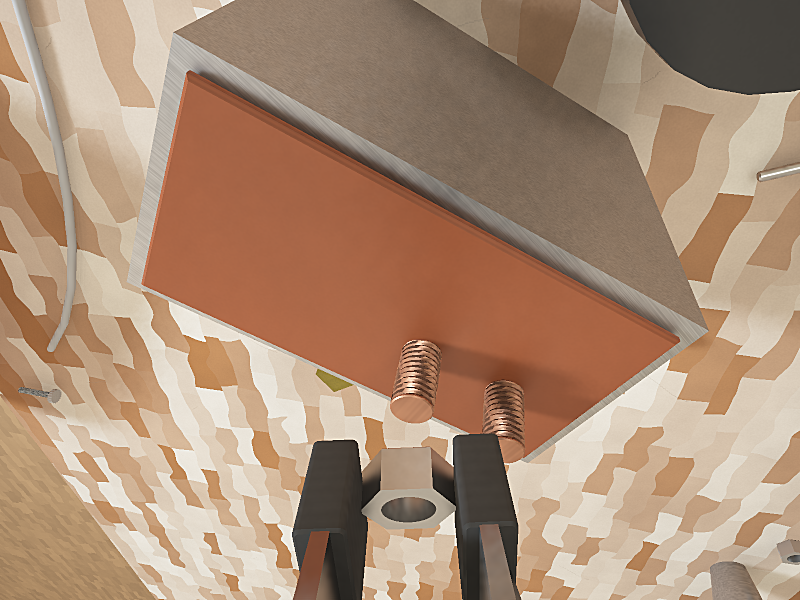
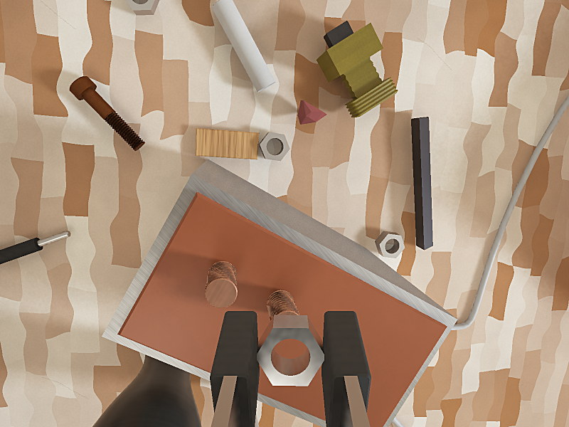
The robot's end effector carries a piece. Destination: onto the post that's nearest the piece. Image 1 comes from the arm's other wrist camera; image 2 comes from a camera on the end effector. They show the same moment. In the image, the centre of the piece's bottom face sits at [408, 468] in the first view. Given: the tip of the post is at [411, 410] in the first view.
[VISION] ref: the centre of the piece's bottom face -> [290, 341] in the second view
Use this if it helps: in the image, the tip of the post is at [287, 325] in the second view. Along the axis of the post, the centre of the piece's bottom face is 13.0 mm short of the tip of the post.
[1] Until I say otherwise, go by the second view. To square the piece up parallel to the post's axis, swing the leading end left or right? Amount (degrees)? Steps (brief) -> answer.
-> Leading end at [290, 341]
10 mm back along its center line: [290, 360]
If it were straight, that would be at [296, 361]
The difference has a component of 5.6 px left
At about 3.92 px/mm, that's 5.6 / 3.92 = 1.4 mm
Its back end leans asin(1.4 / 10) = 8° that way, so its leading end points right
=> Left, 8°
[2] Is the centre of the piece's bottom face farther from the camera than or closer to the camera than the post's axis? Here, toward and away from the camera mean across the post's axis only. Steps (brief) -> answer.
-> The second view: leading end at [290, 341], post at [287, 325]
The first view: leading end at [408, 468], post at [411, 410]
Let g be the gap along the axis, d the offset away from the second view's camera, and s the offset to the right in the second view
s ≈ -0.6 mm
In the second view it looks 4.6 mm out along the axis: 0.48 g + 0.88 d = 4.6
In the first view it looks 11.2 mm out along the axis: 0.8 g - 0.55 d + 0.26 s = 11.2
Solving: g = 12.9 mm, d = -1.8 mm
=> Closer
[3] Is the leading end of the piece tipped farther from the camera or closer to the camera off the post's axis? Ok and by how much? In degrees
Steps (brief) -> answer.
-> Leading end at [290, 341]
10 mm back along its center line: [290, 360]
If it were straight, that would be at [296, 361]
The difference has a component of 3.3 px closer to the camera
At about 3.46 px/mm, that's 3.3 / 3.46 = 1.0 mm
Its back end leans asin(1.0 / 10) = 6° that way, so its leading end points farther from the camera
=> Farther, 6°
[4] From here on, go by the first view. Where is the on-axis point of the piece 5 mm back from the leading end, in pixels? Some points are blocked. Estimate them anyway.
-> [408, 492]
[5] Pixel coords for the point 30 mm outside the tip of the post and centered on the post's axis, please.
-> [386, 549]
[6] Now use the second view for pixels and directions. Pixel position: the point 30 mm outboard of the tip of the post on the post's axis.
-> [306, 384]
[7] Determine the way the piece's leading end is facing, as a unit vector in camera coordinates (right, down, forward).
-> [0.00, -0.14, 0.99]
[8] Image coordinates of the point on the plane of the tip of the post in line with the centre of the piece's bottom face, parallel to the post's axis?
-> [283, 320]
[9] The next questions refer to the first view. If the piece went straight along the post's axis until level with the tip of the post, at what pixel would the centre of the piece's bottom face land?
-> [416, 415]
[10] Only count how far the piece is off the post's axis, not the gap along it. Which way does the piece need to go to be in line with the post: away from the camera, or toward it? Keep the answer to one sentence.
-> It needs to go toward the camera.
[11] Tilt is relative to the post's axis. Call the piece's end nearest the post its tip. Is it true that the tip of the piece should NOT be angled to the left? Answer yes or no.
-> yes
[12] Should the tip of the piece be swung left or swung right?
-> It should be swung right.
